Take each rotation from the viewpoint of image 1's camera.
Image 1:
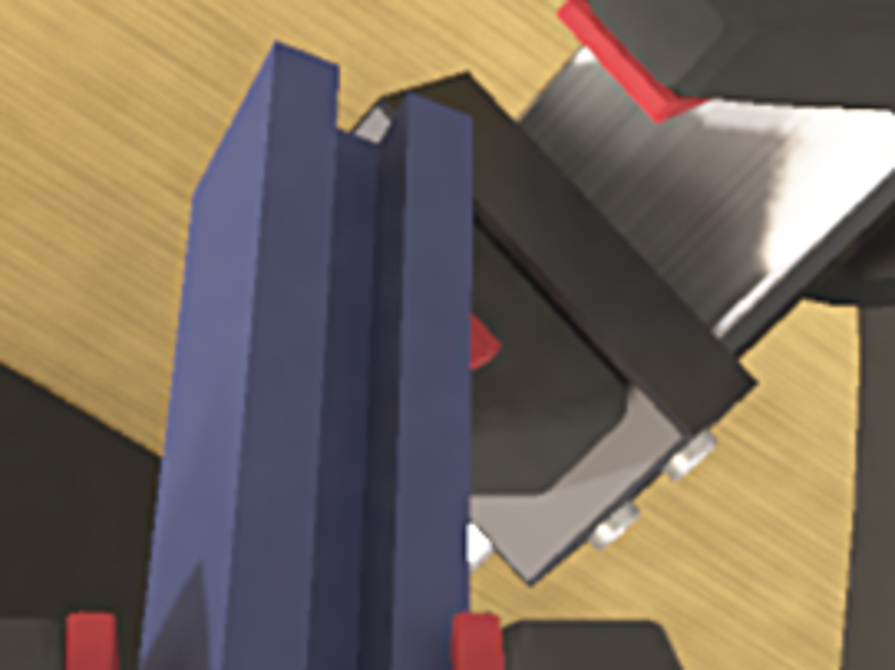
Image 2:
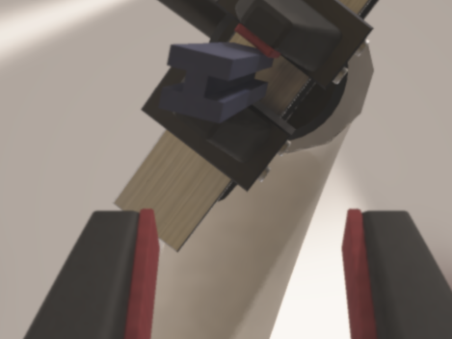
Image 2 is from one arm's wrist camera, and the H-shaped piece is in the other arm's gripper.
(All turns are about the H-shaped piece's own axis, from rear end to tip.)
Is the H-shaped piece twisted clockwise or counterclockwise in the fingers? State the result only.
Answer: clockwise
